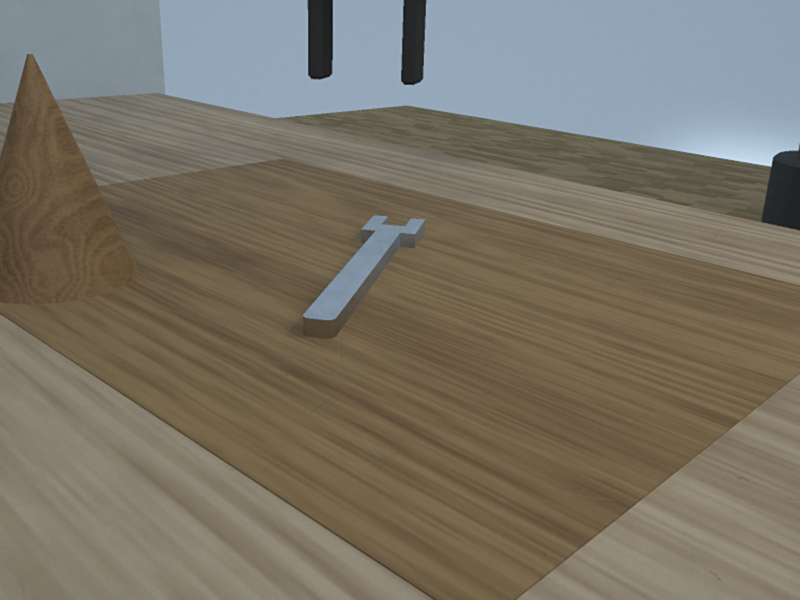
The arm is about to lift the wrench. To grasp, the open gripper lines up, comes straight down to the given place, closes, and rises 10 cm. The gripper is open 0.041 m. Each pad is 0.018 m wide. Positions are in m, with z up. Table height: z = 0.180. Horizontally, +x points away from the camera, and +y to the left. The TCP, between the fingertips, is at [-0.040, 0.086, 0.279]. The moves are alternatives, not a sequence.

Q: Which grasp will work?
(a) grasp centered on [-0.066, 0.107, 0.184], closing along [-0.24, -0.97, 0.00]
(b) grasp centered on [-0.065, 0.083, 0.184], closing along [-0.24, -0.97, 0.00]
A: (b)
